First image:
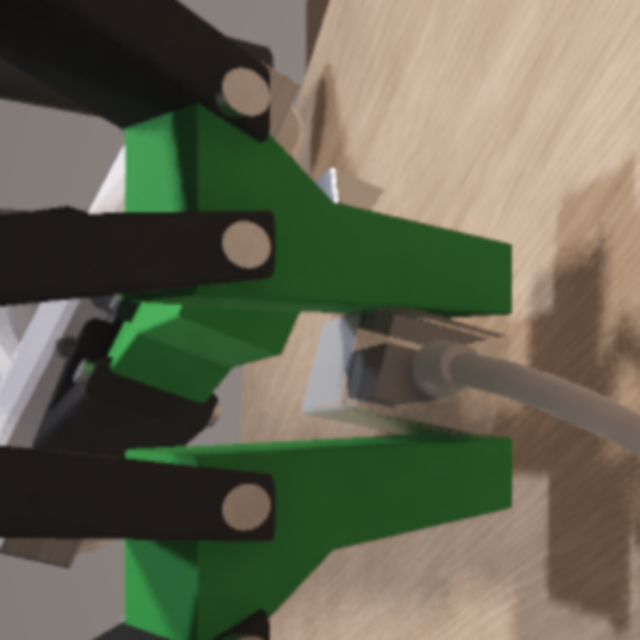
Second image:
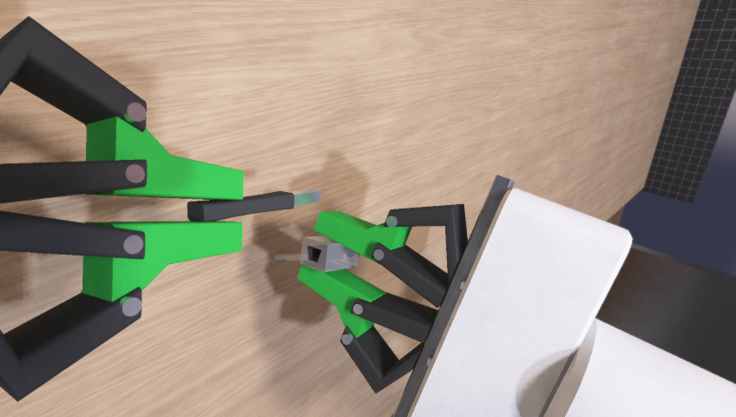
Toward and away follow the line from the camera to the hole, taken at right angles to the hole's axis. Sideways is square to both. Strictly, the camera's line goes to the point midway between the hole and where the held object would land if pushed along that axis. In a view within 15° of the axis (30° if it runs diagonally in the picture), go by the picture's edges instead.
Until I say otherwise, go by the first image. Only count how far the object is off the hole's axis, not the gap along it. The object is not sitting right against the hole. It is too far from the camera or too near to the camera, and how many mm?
Too far from the camera, by 12.7 mm.

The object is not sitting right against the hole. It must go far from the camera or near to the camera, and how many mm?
Near to the camera, by 12.7 mm.

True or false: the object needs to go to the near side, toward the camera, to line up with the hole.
True

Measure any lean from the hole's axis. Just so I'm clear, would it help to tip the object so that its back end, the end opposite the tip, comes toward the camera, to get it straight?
No

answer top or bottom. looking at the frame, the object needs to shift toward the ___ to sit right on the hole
bottom

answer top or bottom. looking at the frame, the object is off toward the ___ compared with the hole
top
